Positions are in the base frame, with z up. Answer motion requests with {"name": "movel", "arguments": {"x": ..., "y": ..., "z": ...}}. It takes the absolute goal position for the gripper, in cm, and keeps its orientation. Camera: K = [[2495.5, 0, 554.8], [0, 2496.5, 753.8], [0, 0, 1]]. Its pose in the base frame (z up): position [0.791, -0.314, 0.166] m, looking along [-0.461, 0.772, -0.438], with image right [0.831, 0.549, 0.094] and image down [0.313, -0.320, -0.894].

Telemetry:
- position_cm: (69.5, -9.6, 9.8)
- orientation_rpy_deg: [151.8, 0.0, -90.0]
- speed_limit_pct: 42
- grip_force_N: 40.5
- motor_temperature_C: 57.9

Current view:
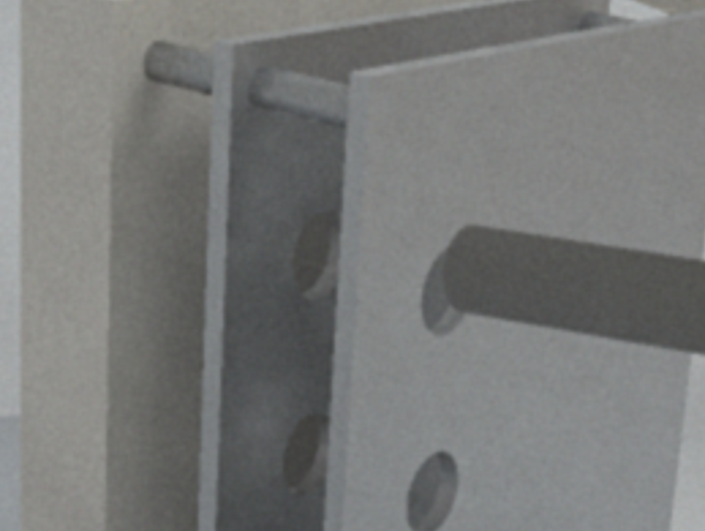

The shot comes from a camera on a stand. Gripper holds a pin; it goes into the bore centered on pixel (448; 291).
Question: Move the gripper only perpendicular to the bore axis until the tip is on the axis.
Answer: {"name": "movel", "arguments": {"x": 69.5, "y": -6.3, "z": 8.4}}
